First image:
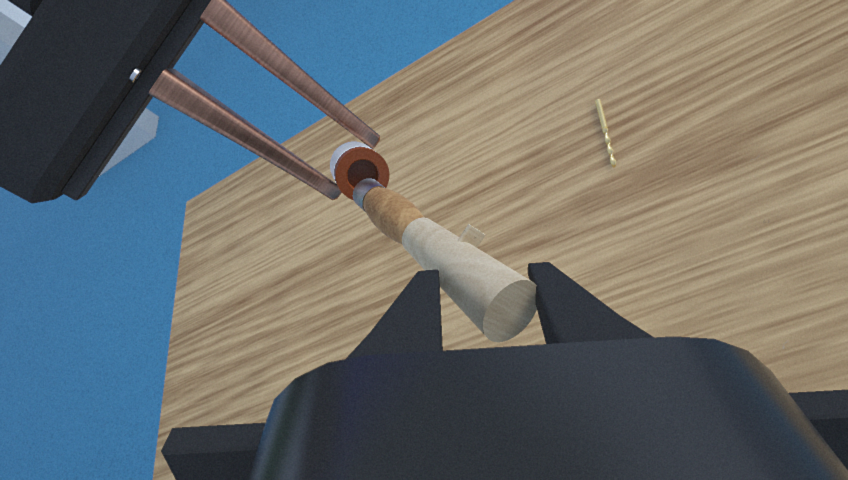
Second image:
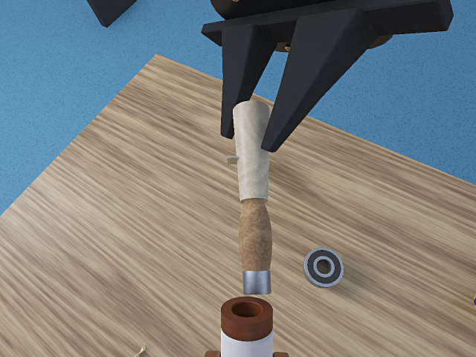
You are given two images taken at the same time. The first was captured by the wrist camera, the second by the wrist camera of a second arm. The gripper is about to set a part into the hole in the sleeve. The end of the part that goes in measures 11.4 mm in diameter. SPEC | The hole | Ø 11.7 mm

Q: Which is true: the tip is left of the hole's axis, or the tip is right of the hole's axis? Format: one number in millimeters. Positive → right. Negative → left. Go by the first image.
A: 0.4

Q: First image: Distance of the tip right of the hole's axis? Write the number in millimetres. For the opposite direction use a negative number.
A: 0.4

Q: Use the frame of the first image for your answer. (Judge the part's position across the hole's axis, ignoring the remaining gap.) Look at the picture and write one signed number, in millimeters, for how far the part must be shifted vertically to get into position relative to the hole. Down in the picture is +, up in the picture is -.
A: -5.6 mm

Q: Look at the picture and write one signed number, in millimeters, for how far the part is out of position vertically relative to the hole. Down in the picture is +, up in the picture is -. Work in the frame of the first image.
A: +5.6 mm

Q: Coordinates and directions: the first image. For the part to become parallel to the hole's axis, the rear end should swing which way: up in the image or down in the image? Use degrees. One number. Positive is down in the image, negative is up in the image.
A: -12
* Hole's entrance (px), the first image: (363, 175)
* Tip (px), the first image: (366, 192)
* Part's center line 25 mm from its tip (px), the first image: (399, 219)
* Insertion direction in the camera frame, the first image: [-0.24, -0.27, 0.93]
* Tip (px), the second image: (257, 293)
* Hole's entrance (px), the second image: (246, 308)
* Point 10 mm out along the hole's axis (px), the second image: (246, 283)
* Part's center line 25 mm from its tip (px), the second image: (255, 230)
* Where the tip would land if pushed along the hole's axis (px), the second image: (257, 303)
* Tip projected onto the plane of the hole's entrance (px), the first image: (364, 190)

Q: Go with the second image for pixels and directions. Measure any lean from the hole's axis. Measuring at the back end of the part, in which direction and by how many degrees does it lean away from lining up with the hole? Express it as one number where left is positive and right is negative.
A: +2°

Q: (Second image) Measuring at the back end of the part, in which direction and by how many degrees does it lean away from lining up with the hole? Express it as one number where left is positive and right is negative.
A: +2°
